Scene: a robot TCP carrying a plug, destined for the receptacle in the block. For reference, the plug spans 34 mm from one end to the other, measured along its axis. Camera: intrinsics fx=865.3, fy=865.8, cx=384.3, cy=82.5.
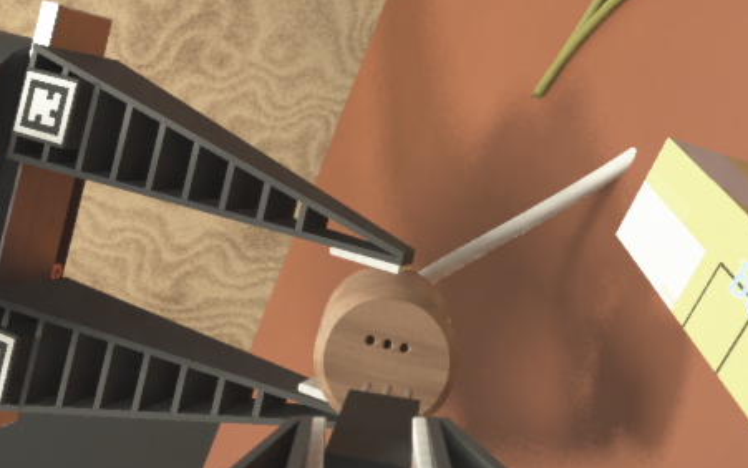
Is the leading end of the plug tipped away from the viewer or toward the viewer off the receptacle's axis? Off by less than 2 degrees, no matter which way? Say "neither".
neither

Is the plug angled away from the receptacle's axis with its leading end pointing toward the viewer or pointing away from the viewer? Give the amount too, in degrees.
Toward, 1 degree

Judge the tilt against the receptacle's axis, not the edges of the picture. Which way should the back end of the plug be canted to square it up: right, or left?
It should be canted right.

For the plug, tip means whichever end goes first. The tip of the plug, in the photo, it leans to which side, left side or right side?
right

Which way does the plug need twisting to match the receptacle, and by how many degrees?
Clockwise, 6°

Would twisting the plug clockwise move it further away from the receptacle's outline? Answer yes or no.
No

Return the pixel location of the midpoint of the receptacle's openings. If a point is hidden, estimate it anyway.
(387, 344)

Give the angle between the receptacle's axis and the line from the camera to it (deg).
15 degrees

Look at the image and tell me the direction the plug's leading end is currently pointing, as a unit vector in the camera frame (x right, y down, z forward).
[0.10, 0.01, 1.00]

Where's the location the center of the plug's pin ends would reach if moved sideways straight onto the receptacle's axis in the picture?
(388, 387)

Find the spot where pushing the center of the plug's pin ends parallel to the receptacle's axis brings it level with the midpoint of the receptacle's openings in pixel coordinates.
(387, 344)
